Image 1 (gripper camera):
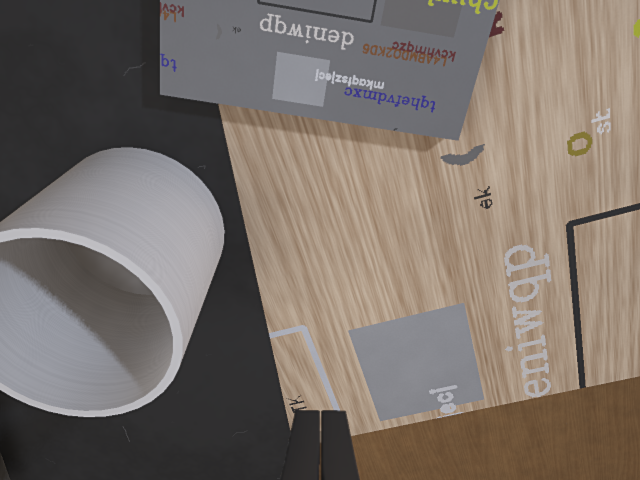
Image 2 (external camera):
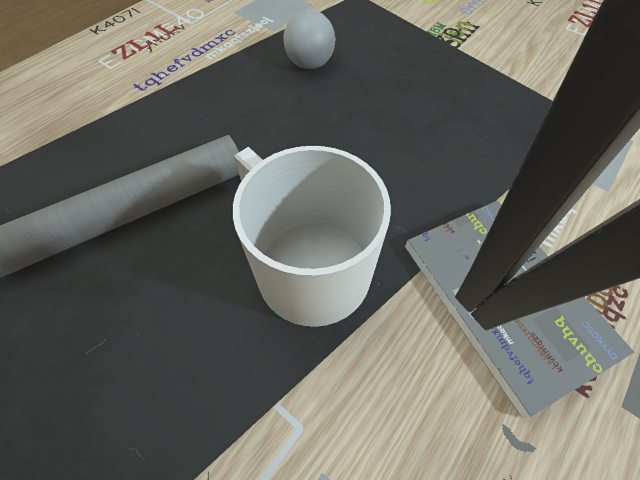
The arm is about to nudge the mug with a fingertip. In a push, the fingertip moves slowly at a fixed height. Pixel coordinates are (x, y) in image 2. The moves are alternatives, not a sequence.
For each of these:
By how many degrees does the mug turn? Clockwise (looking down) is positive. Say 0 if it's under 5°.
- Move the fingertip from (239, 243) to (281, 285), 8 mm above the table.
-38
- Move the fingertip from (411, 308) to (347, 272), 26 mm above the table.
0
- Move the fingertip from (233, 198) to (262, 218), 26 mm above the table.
0
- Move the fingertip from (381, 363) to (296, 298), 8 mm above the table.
26
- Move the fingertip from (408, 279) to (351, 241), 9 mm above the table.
-27
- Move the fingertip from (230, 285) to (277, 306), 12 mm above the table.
-16
